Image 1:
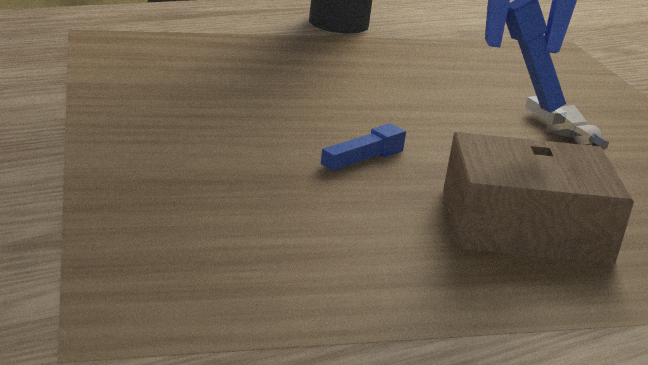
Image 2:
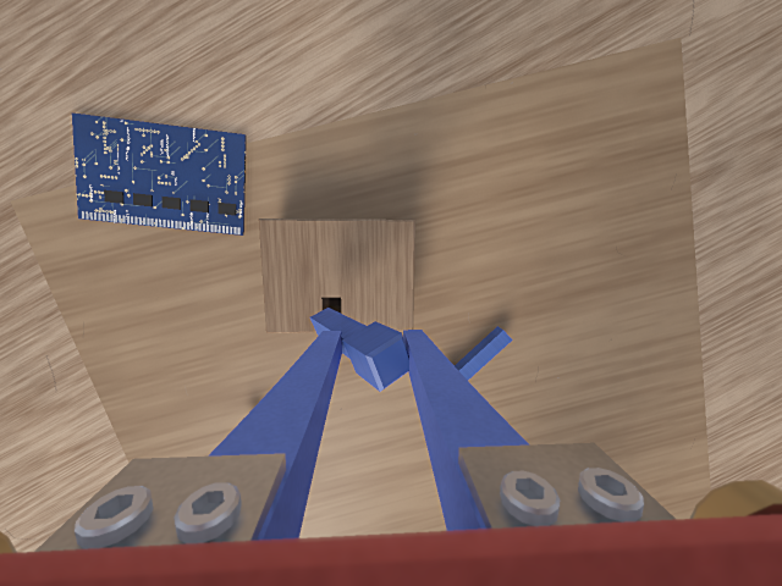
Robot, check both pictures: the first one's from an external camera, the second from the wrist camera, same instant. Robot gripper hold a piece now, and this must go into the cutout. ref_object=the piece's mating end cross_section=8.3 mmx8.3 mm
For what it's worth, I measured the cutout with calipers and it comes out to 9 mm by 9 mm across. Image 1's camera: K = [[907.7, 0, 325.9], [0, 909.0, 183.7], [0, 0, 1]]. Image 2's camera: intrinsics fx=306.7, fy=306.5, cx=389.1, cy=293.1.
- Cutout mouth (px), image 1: (542, 151)
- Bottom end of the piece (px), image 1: (553, 106)
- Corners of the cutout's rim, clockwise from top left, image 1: (530, 145), (549, 147), (553, 156), (534, 154)
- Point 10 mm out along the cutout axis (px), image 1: (546, 131)
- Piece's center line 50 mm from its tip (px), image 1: (519, 5)
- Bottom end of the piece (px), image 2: (323, 321)
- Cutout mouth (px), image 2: (331, 306)
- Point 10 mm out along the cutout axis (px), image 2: (328, 311)
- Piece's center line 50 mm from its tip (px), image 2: (390, 361)
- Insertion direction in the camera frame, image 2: [-0.06, -0.17, 0.98]
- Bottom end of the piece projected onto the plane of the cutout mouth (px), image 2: (330, 309)
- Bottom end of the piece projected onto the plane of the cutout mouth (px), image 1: (542, 150)

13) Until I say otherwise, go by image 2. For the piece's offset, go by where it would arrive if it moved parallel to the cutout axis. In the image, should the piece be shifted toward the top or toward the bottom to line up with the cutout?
Toward the top

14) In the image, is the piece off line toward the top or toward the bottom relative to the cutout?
Toward the bottom

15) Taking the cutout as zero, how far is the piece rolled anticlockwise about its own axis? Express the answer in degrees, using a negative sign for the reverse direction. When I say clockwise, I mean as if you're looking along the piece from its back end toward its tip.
21

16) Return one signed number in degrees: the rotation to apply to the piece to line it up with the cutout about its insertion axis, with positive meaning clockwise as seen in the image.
21

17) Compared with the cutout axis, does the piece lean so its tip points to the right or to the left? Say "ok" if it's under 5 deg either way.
Left

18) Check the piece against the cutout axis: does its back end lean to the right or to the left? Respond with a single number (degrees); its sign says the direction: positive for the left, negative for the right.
-29

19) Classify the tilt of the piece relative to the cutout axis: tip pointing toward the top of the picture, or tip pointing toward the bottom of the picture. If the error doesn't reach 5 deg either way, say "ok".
ok

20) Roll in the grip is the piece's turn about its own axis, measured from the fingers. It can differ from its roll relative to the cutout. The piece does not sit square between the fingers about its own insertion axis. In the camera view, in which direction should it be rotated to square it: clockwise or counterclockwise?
Clockwise

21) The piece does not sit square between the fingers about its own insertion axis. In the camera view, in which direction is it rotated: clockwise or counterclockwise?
Counterclockwise

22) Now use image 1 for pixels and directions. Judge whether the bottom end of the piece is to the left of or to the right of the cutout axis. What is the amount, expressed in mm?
Right, 0.3 mm
